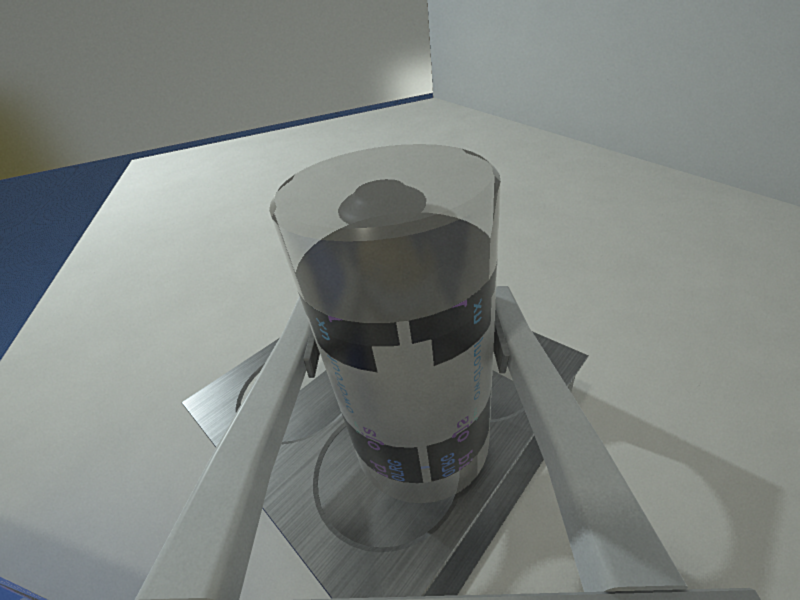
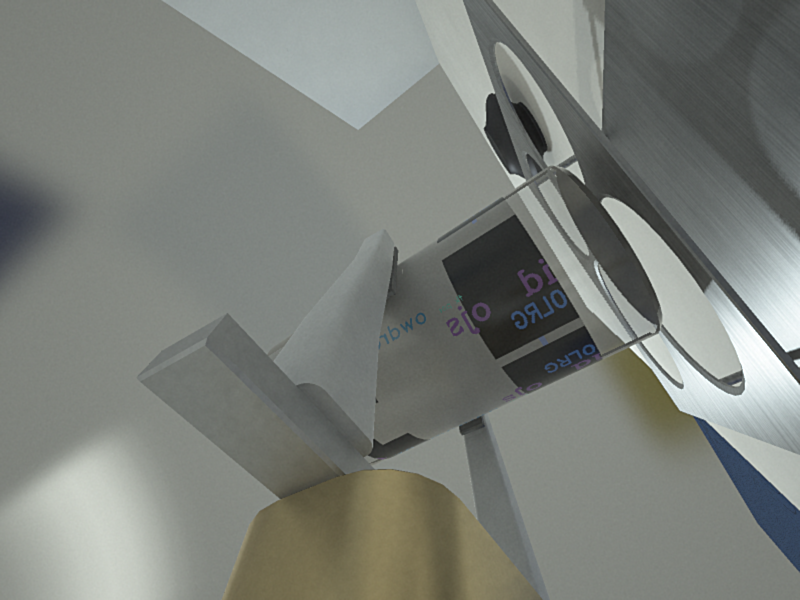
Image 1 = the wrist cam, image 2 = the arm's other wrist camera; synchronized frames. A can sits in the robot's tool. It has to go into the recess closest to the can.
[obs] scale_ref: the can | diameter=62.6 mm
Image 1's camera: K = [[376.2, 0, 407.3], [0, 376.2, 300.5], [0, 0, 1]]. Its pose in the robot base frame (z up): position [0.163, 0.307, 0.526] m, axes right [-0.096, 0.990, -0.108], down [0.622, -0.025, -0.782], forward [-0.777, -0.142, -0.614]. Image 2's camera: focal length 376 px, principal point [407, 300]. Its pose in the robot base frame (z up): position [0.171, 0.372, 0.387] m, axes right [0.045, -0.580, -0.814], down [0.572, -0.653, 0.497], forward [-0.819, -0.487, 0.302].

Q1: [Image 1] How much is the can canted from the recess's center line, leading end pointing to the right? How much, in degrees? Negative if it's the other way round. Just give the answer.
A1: 0.0

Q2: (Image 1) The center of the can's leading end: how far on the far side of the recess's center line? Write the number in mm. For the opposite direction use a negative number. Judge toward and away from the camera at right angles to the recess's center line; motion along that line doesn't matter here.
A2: +7.1

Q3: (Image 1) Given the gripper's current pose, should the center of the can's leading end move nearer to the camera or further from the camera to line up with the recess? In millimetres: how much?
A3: 7.1 mm nearer
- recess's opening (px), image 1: [387, 466]
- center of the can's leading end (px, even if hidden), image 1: [422, 437]
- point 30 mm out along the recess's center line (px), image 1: [377, 429]
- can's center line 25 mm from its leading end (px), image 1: [417, 405]
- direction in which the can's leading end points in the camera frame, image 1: [0.11, 0.78, 0.61]
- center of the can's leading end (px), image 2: [604, 245]
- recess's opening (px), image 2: [656, 290]
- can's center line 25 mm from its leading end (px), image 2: [533, 285]
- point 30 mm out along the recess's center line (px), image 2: [566, 334]
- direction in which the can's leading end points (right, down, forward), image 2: [0.81, -0.50, -0.30]
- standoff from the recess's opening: 5.7 mm
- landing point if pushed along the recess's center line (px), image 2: [621, 236]
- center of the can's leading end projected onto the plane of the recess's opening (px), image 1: [423, 443]
